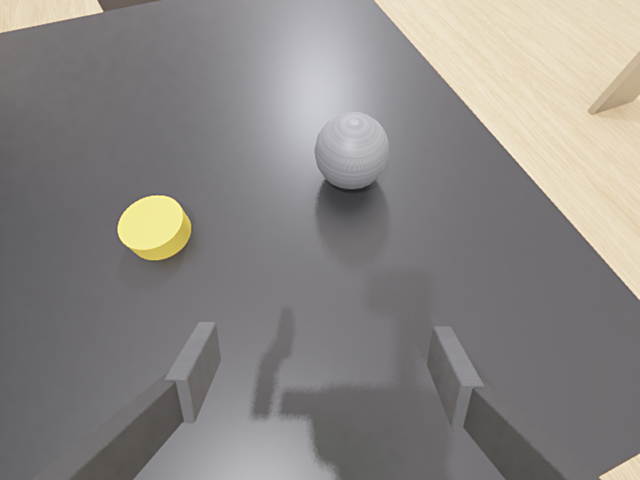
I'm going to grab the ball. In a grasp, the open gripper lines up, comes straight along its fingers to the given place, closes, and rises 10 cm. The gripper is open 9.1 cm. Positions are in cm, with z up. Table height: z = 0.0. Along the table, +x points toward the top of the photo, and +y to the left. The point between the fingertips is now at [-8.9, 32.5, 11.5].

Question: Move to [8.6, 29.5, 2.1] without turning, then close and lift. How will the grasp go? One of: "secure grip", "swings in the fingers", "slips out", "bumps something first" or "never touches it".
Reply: secure grip

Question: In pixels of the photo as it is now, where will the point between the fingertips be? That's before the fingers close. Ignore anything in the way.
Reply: [354, 170]

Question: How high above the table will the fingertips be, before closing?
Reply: 2.1 cm
